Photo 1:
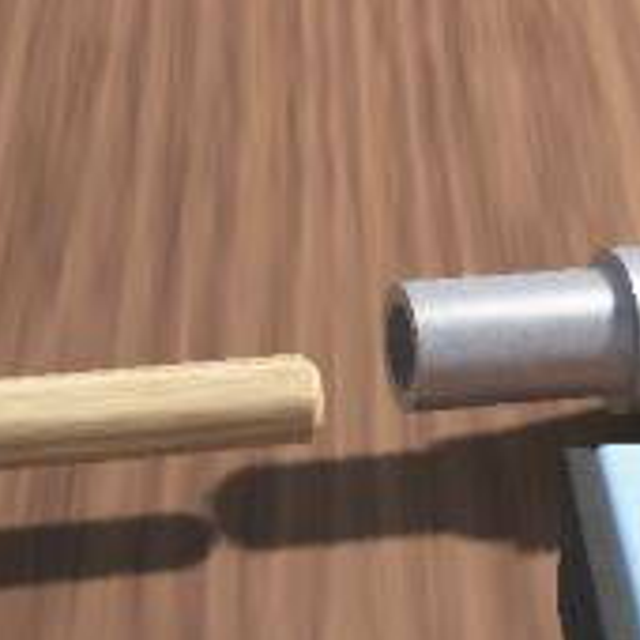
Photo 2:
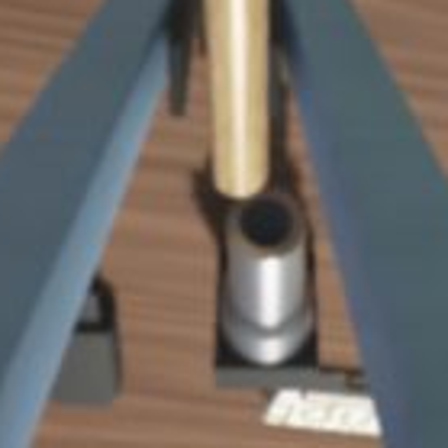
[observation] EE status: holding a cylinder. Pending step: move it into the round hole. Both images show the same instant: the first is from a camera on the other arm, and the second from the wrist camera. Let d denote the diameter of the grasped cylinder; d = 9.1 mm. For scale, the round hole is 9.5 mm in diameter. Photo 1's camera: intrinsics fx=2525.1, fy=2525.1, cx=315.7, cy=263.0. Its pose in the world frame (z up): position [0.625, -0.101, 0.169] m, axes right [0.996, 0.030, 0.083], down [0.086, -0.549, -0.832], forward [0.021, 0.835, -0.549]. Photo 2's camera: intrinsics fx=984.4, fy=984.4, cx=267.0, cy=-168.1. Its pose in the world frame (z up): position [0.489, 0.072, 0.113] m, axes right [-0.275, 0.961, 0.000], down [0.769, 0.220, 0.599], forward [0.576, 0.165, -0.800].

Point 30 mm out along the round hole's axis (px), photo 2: (266,114)
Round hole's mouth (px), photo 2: (266,222)
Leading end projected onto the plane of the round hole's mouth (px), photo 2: (241,211)
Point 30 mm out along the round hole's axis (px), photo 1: (117,370)
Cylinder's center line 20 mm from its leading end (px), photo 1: (123,414)
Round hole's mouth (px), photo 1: (400,347)
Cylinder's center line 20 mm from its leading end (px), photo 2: (238,101)
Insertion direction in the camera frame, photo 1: [0.97, -0.07, 0.25]

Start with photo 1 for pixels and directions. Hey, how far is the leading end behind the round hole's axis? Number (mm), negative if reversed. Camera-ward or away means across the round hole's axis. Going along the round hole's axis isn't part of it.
-2

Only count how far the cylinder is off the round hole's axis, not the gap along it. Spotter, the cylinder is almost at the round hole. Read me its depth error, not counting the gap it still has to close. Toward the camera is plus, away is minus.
+2 mm
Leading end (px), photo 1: (315,397)
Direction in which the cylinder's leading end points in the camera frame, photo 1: [0.97, -0.07, 0.25]
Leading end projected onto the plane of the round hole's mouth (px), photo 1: (410,389)
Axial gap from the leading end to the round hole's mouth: 10 mm

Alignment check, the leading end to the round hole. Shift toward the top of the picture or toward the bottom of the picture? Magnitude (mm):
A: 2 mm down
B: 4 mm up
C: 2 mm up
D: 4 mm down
B

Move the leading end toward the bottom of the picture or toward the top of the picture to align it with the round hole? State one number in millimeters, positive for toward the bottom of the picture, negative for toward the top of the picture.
-4
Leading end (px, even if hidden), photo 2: (240,177)
